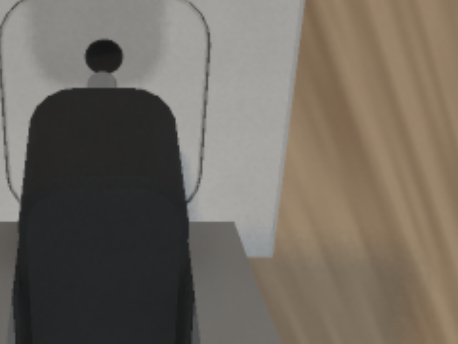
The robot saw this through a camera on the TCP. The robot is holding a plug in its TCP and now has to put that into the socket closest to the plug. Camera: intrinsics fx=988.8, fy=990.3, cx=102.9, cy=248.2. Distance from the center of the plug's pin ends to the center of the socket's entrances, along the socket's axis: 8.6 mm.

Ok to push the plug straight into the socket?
Yes. It's lined up and straight, so guide it straight in.

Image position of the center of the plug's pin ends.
[102, 142]

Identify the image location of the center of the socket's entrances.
[104, 113]

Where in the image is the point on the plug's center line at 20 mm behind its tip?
[102, 218]

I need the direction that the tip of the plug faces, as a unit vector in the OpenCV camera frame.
[-0.01, -0.59, 0.81]

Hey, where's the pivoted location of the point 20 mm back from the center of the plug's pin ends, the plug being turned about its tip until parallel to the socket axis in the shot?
[102, 217]

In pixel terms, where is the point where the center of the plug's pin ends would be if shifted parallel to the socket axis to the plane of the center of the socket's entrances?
[102, 114]
